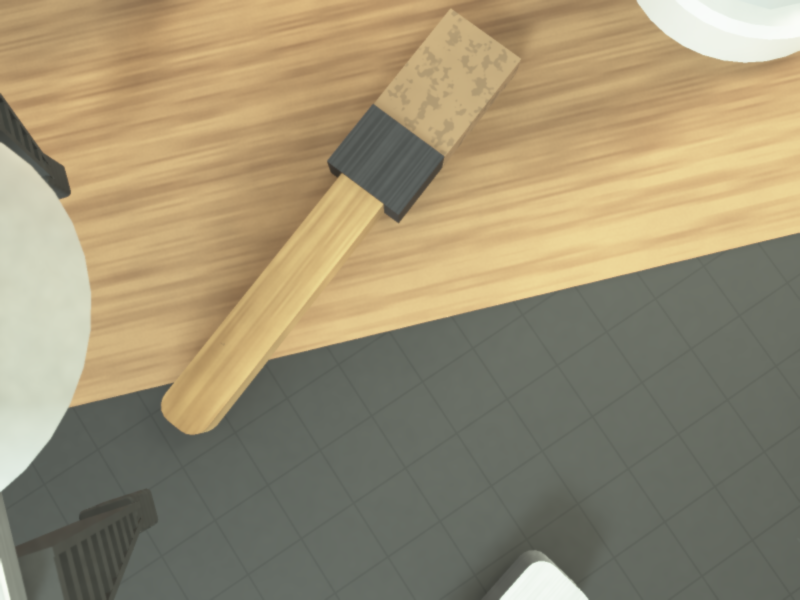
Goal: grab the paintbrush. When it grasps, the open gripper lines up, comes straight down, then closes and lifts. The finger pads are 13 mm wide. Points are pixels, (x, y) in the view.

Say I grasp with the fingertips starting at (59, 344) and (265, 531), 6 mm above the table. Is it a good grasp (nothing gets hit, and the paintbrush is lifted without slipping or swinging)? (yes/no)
no
